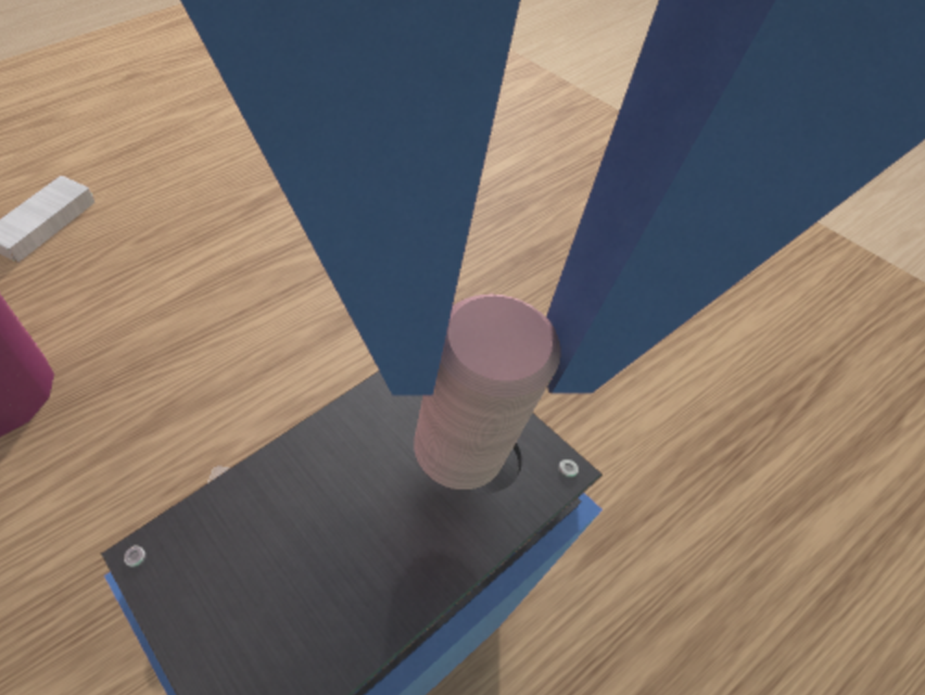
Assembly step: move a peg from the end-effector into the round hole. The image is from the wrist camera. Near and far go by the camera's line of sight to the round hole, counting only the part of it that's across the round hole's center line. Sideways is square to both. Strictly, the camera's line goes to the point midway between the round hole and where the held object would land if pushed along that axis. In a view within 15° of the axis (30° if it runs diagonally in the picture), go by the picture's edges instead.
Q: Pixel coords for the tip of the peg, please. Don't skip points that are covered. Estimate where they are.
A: (458, 449)
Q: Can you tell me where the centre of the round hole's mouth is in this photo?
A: (479, 455)
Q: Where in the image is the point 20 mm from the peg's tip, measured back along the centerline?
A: (474, 404)
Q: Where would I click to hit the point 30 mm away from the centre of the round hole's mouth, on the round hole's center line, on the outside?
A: (507, 380)
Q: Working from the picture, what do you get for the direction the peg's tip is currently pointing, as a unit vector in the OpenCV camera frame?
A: [0.02, 0.51, 0.86]
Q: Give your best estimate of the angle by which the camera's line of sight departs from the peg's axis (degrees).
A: 25.1
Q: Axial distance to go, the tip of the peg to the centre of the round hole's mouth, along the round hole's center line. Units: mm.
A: 11.2 mm
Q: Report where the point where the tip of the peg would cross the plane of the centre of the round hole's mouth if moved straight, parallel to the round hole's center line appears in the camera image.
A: (451, 473)
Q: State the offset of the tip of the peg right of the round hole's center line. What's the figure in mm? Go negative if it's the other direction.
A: -4.6
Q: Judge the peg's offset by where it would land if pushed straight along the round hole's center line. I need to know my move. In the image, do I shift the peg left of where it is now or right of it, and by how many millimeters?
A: Right of it, 4.6 mm
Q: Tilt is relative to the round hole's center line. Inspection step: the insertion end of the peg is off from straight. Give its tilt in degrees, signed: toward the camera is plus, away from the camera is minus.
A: -4.0°
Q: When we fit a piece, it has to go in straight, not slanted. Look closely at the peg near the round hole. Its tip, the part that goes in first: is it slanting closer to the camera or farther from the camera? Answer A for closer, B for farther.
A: B
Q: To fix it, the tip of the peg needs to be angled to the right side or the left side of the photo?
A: It needs to be angled to the right side.
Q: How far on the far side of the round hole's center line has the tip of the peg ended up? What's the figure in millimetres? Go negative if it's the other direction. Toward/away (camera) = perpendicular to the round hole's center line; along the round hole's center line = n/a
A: -6.8
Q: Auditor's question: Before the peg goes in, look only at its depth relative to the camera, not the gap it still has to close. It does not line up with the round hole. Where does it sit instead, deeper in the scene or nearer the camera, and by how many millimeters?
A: Nearer the camera, 6.8 mm
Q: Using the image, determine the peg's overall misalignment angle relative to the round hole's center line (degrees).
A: 4.3
